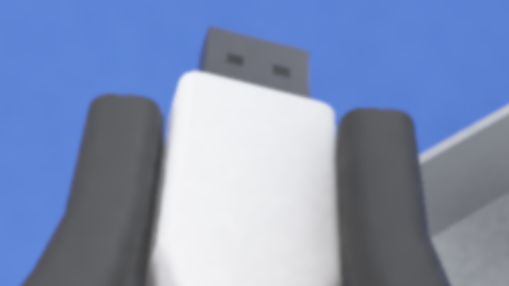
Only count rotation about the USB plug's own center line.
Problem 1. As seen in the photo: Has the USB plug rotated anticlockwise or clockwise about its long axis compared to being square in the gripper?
clockwise
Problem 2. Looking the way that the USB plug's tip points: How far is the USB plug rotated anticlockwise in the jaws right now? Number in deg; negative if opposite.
-13.4
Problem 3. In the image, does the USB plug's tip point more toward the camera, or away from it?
away
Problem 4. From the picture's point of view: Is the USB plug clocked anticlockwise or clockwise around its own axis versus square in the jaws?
clockwise
